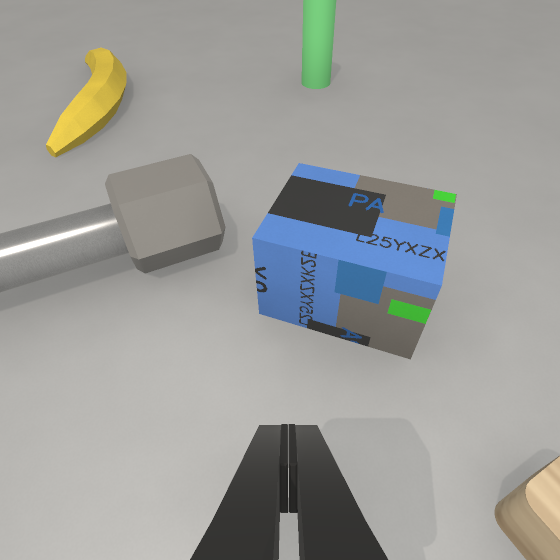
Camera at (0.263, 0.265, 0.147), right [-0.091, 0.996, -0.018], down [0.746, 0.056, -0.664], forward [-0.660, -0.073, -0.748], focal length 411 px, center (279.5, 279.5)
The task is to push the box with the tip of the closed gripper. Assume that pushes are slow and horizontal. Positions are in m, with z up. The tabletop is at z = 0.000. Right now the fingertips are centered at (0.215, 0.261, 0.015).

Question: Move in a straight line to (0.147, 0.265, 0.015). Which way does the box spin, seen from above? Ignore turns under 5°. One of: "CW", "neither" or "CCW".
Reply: CW

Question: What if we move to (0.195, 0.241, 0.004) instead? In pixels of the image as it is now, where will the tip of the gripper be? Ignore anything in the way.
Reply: (238, 394)

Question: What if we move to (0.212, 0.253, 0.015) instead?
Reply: (264, 428)

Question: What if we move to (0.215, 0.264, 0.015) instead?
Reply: (295, 443)
